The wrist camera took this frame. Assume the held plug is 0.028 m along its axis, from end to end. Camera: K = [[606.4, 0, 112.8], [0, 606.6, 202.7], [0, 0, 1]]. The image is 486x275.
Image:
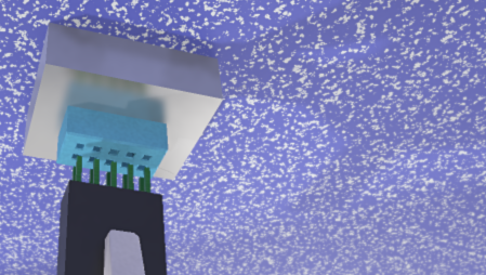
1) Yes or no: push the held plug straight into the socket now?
Yes. It's lined up and straight, so slide it straight in.
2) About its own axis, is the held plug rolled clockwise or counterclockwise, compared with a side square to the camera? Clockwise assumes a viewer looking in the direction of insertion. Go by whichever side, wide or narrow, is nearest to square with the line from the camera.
Clockwise
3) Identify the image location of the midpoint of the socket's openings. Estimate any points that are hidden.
(111, 157)
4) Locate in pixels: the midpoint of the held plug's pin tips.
(111, 168)
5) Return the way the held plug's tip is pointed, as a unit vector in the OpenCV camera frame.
[0.00, -0.83, 0.55]
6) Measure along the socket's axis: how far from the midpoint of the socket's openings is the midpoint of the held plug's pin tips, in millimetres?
3 mm
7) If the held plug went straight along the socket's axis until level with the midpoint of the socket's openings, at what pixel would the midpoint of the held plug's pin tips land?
(111, 157)
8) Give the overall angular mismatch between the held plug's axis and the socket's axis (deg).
0
